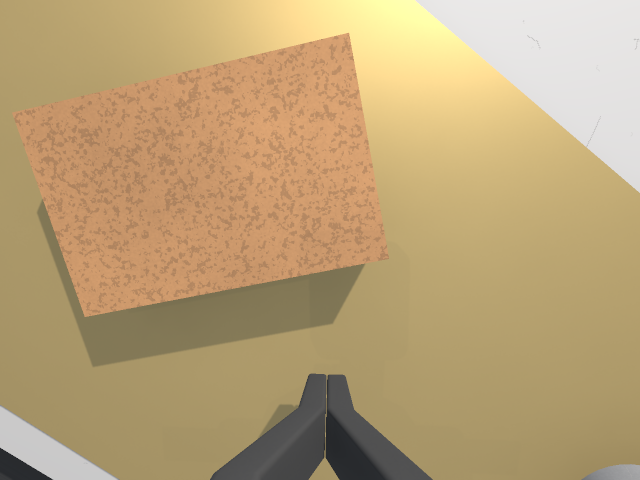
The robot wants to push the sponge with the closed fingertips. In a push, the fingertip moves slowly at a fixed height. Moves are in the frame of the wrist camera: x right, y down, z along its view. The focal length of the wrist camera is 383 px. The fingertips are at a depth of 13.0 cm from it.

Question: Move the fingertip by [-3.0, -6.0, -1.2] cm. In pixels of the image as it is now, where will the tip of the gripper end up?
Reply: [230, 217]

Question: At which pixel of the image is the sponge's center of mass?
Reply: [218, 184]

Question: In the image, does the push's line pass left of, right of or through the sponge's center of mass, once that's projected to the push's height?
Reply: Through it

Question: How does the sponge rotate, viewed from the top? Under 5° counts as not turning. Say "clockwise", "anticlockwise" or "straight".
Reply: straight

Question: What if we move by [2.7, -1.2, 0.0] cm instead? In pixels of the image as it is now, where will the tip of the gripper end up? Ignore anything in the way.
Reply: [406, 362]
